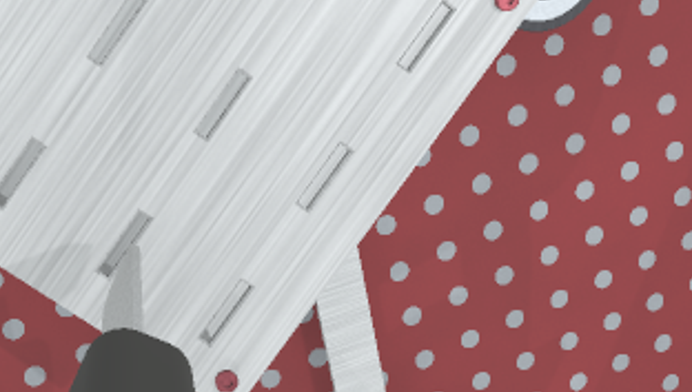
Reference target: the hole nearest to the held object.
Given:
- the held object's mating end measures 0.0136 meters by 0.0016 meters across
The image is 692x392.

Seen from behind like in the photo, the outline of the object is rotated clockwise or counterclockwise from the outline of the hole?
counterclockwise
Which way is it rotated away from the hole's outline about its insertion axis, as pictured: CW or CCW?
CCW
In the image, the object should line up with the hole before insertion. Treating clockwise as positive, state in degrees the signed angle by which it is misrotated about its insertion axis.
-12°
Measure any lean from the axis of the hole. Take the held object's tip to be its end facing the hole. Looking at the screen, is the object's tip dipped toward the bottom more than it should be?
No
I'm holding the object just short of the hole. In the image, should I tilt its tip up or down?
Down
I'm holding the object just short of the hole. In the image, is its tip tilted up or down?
Up
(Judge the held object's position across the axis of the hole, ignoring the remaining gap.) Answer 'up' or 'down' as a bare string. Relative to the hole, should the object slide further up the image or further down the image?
up
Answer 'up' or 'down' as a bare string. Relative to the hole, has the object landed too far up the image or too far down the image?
down
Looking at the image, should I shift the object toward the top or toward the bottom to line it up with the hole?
Shift it toward the top of the image.
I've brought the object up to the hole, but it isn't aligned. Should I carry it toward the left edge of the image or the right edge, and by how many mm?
The right edge, 1.1 mm
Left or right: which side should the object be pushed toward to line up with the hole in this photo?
right
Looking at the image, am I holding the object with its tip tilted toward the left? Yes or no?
No
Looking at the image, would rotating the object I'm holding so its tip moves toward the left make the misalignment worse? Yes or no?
No
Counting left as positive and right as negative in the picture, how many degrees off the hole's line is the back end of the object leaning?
3°
